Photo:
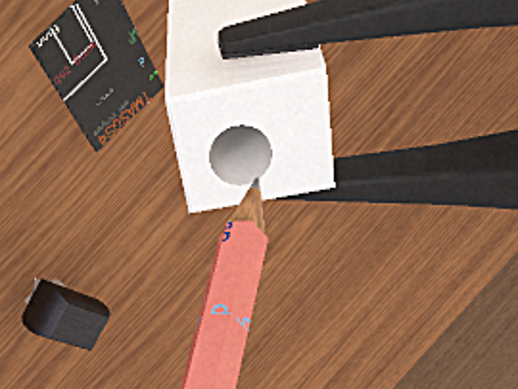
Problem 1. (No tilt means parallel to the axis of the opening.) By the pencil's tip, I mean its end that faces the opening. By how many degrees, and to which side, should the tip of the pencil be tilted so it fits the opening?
14° to the left

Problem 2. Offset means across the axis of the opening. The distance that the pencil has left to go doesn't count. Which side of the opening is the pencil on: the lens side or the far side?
the far side

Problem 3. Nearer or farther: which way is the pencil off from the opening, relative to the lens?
Farther

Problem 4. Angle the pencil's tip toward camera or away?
away

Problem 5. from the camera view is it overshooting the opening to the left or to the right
to the right
